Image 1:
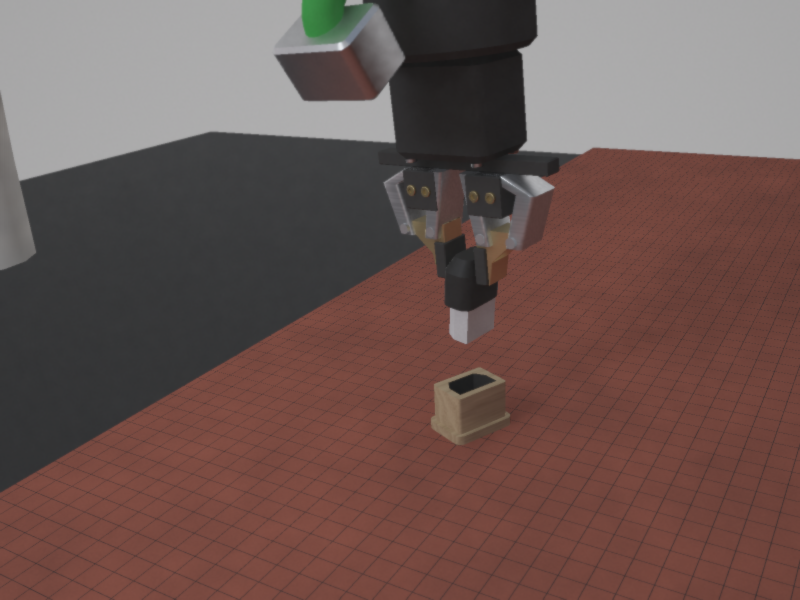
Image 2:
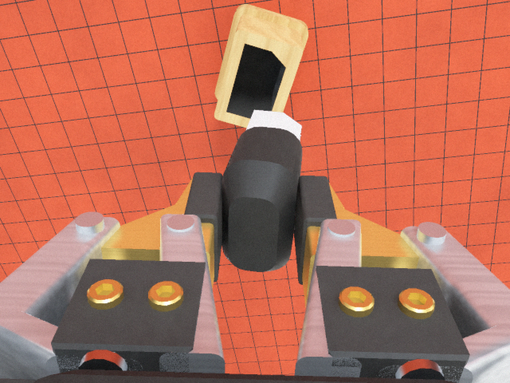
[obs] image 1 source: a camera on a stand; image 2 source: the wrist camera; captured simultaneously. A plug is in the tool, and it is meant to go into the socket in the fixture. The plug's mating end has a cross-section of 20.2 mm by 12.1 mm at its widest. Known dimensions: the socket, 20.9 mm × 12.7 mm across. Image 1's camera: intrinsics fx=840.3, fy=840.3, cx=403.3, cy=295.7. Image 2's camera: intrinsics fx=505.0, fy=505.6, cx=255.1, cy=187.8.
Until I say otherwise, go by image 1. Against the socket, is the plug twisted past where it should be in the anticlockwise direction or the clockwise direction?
anticlockwise

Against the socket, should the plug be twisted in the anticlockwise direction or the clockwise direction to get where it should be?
clockwise

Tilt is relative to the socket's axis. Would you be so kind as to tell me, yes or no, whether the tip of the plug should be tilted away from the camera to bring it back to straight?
No

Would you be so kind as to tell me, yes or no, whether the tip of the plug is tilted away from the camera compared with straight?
Yes

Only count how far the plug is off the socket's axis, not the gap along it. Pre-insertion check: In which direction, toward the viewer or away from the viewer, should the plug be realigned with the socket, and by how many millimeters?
Toward the viewer, 11 mm

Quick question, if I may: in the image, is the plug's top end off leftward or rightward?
It is off 3.4° rightward.

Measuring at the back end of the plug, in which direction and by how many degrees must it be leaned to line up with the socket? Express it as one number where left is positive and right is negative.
+3.4°
